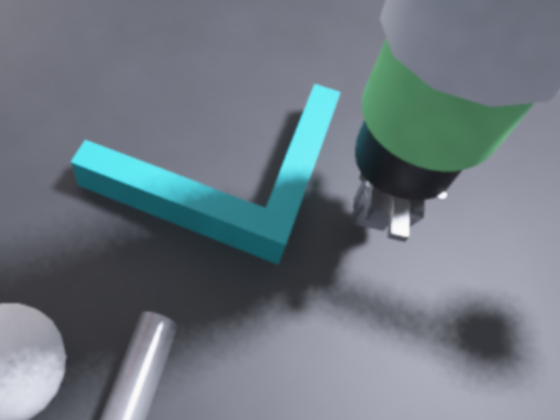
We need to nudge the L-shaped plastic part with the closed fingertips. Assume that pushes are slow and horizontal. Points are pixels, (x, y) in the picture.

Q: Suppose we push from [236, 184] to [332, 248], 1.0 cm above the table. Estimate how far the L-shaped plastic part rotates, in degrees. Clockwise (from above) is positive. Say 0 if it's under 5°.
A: 0
